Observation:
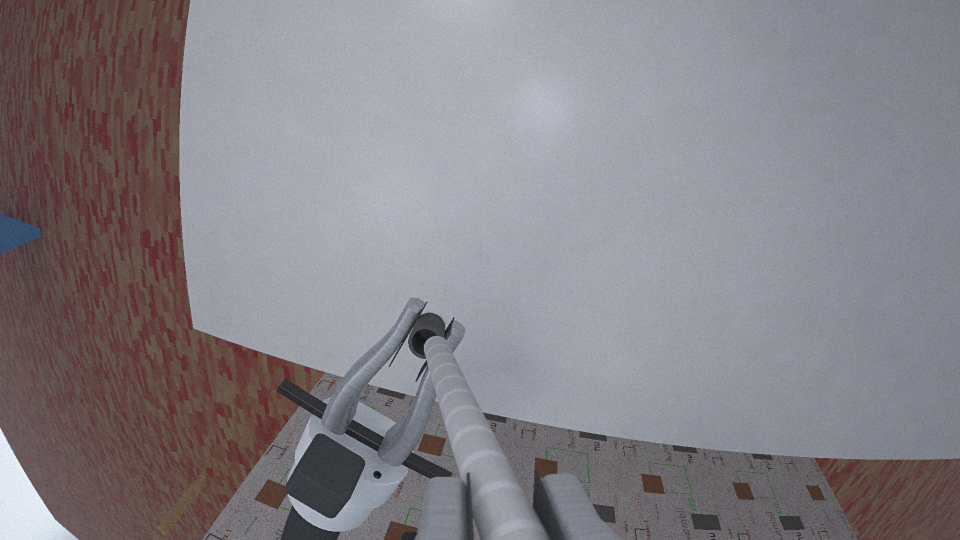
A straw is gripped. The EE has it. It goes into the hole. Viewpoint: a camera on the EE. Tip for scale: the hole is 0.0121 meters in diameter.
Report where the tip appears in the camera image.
[436, 348]

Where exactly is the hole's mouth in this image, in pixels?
[425, 342]

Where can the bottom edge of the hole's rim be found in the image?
[425, 355]

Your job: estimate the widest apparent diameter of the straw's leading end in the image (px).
25 px

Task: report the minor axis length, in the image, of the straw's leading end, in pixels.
24 px

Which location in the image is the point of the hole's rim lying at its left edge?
[411, 342]

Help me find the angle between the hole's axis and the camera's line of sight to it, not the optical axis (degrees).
15.0°

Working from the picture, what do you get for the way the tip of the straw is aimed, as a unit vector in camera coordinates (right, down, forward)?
[-0.20, -0.10, 0.98]

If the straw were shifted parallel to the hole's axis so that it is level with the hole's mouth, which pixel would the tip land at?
[437, 343]

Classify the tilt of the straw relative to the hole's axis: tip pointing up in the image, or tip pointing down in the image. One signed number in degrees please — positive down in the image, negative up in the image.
-0.7

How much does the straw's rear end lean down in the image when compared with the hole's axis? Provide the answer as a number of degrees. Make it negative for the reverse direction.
+0.7

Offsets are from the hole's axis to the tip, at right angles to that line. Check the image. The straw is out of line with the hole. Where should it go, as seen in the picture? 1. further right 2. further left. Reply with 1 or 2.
2

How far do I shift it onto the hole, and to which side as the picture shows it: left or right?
5.3 mm to the left

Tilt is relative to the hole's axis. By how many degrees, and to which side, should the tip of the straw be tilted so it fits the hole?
8.9° to the right

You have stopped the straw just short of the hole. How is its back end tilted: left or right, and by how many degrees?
Right, 8.9°
